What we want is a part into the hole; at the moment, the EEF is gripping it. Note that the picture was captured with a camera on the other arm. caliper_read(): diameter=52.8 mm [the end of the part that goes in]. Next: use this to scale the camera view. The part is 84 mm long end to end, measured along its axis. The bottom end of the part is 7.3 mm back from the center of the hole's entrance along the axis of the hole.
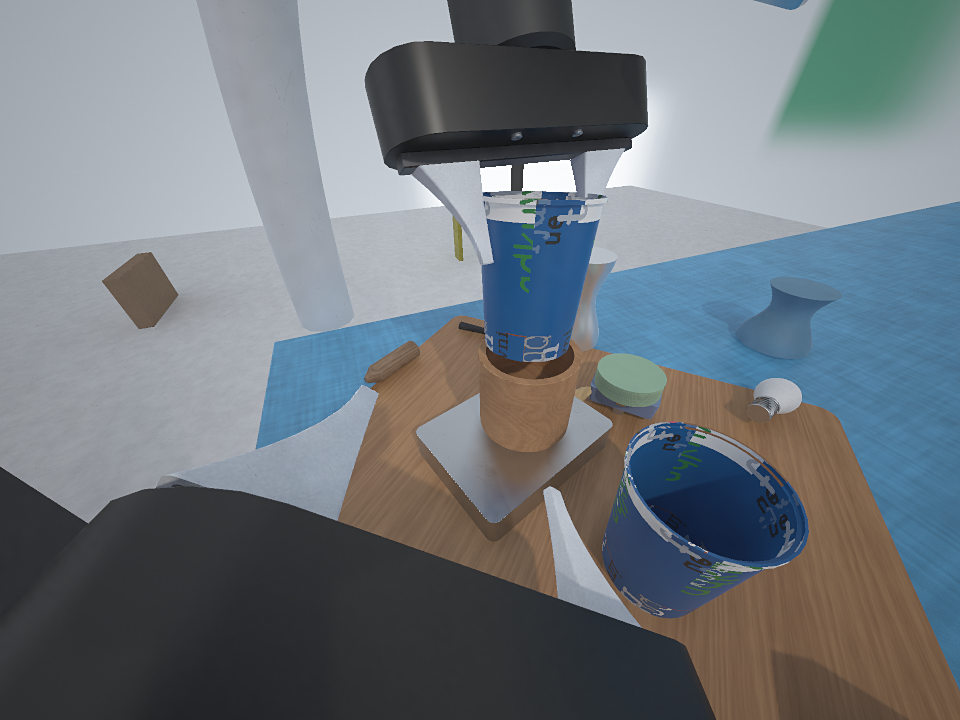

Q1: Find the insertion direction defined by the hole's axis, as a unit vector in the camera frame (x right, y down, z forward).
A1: [0.02, 0.79, 0.61]

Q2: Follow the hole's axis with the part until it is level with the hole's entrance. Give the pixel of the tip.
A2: (525, 350)

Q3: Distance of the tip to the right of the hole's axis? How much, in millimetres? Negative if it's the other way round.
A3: -2.6

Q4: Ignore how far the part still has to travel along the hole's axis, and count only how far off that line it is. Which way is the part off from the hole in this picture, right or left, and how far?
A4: Left, 2.6 mm

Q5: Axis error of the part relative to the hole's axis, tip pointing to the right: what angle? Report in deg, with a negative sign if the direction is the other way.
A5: 0

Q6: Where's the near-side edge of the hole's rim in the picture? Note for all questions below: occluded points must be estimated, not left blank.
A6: (527, 379)

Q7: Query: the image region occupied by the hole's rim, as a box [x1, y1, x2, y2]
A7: [485, 327, 574, 379]

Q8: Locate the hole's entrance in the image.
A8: (529, 350)

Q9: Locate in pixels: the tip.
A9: (526, 341)

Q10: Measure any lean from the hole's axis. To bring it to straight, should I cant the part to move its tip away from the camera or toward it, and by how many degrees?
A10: Tip away from the camera, 7°

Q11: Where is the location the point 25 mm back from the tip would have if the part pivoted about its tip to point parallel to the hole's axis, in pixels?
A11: (529, 306)

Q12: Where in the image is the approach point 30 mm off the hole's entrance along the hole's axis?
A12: (533, 309)

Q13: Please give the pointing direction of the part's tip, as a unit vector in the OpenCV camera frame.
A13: [-0.01, 0.86, 0.51]

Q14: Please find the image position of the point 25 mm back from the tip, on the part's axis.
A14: (529, 304)
